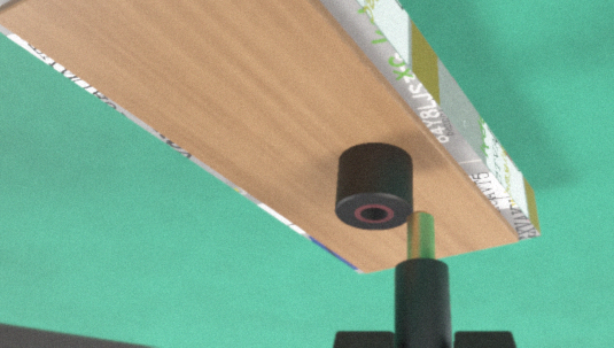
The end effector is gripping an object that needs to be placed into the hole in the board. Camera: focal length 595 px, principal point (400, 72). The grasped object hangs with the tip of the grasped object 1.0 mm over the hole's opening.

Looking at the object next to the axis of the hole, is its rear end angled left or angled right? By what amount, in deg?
0°

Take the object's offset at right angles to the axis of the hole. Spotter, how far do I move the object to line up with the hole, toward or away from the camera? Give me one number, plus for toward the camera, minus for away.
-1.5 mm

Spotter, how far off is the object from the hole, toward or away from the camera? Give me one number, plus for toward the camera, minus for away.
+1.5 mm

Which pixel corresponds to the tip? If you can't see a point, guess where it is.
(420, 215)

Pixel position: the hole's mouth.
(374, 213)

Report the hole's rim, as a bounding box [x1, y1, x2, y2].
[360, 207, 388, 220]

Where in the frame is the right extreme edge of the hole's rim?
(388, 213)

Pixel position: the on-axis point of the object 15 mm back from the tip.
(422, 290)

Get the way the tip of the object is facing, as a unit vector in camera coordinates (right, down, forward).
[0.00, -0.76, 0.65]

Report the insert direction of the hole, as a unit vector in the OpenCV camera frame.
[0.00, -0.76, 0.65]

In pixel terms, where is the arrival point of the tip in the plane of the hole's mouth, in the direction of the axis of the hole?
(420, 210)

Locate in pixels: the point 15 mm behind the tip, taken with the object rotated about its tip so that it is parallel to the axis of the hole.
(422, 290)
